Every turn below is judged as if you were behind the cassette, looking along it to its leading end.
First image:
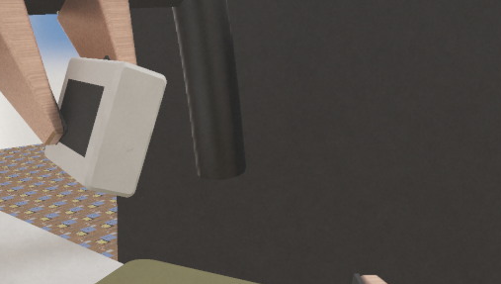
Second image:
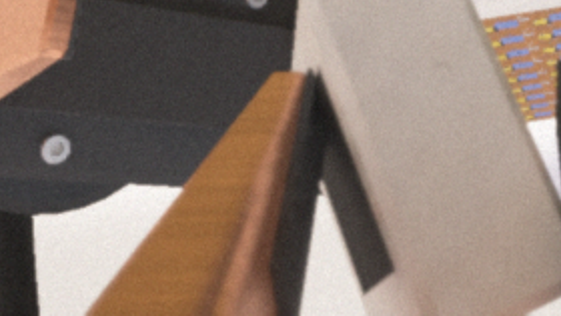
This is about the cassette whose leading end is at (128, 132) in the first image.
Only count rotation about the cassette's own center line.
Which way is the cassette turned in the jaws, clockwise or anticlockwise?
Anticlockwise
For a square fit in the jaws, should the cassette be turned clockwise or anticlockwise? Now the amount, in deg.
Clockwise, 23 degrees
